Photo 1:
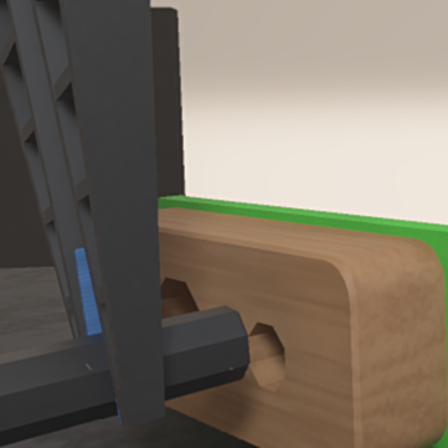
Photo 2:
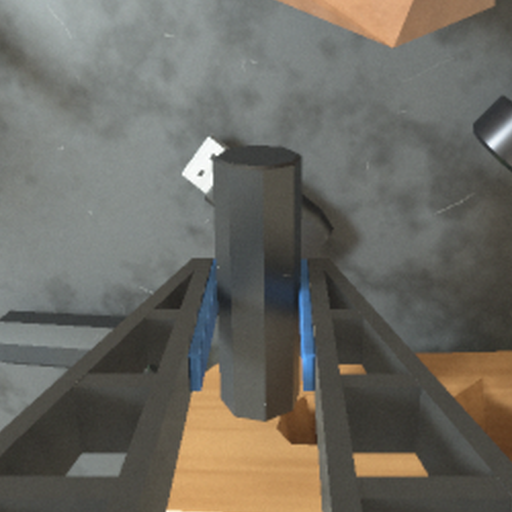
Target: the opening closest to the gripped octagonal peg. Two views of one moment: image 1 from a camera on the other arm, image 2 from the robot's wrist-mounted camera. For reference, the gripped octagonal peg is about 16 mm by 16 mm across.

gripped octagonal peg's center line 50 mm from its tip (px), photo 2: (257, 177)
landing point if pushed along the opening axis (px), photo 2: (271, 443)
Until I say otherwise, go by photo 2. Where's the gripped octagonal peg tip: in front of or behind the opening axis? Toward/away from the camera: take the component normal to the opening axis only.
in front
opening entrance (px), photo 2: (313, 418)
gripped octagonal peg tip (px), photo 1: (236, 341)
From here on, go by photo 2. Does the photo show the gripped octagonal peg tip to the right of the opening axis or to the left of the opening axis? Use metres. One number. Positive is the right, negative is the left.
-0.0105
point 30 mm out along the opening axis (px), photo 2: (290, 305)
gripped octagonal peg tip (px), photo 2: (260, 397)
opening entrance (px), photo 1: (266, 356)
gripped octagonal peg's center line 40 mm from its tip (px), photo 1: (39, 390)
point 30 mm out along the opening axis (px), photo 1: (146, 389)
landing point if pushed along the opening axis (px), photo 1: (283, 329)
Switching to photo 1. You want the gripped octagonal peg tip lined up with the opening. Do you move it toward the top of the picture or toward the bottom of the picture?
down
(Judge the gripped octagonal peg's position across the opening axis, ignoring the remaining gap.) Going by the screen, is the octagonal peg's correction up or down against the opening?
The correction is down on the screen.
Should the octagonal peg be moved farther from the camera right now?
Yes
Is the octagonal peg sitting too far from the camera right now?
No
